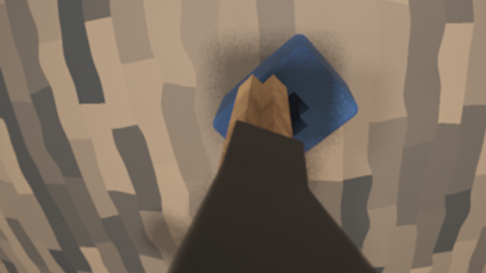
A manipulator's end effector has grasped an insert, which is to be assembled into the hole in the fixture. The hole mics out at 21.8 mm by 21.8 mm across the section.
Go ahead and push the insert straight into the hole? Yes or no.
No. Move the insert 9 mm right and 9 mm away from the camera. Then slide it straight in.
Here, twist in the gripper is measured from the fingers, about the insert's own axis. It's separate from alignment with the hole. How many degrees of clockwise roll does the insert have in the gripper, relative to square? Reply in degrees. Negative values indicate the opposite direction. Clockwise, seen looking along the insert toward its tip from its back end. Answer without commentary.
27
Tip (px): (262, 96)
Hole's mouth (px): (282, 115)
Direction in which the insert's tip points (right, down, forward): [-0.06, -0.41, 0.91]
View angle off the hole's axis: 25°
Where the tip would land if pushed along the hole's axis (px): (263, 94)
